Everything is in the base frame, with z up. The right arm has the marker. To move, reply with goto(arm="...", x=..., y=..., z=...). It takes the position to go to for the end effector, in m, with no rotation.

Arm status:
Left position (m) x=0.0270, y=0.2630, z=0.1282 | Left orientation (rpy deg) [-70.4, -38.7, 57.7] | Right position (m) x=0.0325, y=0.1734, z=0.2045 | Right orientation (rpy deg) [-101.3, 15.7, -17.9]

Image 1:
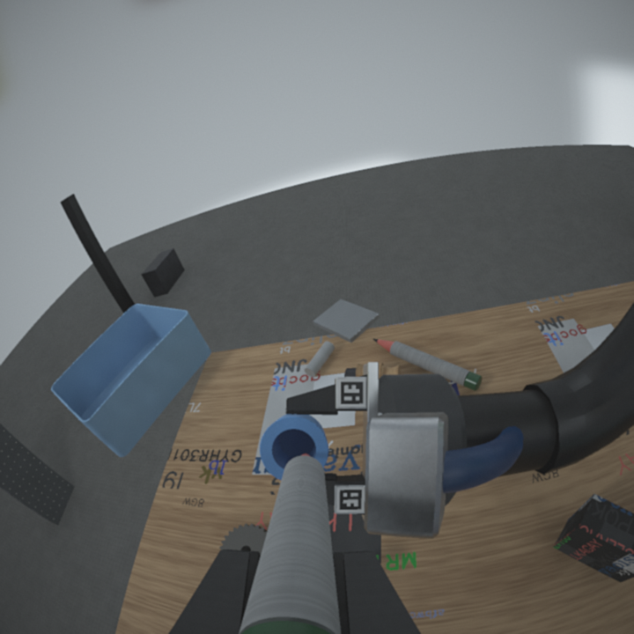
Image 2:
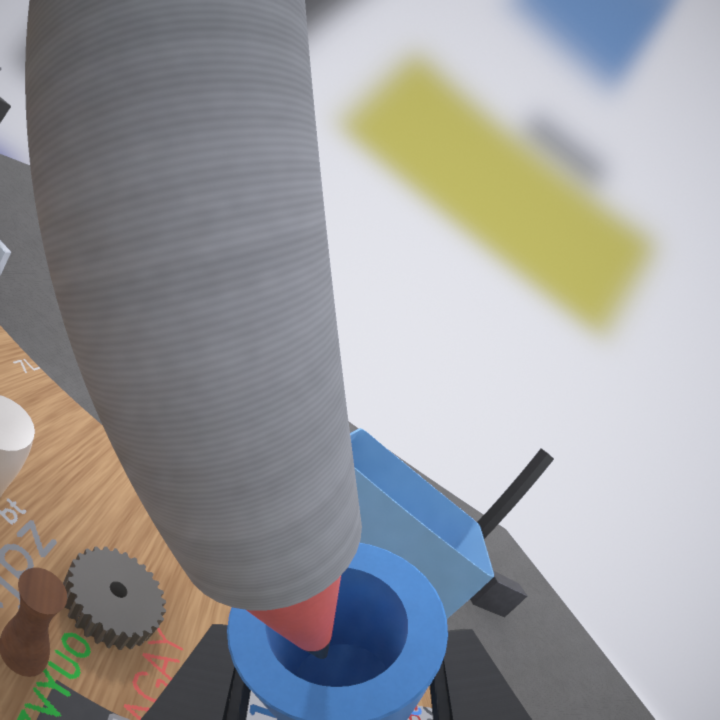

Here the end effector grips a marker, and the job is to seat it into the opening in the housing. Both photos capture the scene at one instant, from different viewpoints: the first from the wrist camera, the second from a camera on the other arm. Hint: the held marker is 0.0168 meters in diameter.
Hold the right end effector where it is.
goto(arm="right", x=0.0325, y=0.1734, z=0.2045)
